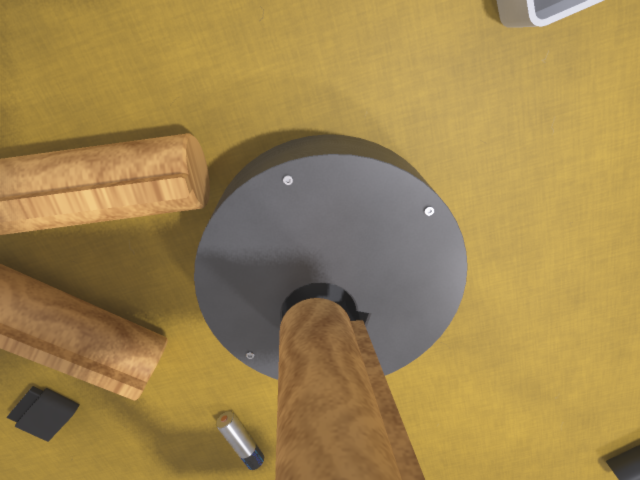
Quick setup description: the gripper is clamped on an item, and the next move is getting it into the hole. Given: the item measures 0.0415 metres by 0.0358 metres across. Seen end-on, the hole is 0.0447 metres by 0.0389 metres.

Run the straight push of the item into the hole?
No. Tilt the item's rear end 3° left and 10° to the far side, pivoting on its tip. Twist it 14° clockwise, as seen from its rear end. Move the item 2.4 mm right and 1.6 mm to the near side. Then guide it straight in.
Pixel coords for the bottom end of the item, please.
(315, 330)
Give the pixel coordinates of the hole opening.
(319, 315)
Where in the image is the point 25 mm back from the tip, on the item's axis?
(319, 357)
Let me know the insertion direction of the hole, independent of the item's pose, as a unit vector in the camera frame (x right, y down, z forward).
[-0.04, -0.45, 0.89]
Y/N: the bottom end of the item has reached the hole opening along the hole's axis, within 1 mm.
No
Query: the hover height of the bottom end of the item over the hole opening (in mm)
9.4
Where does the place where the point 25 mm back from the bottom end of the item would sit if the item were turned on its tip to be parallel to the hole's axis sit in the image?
(317, 366)
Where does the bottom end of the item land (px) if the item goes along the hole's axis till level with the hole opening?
(315, 318)
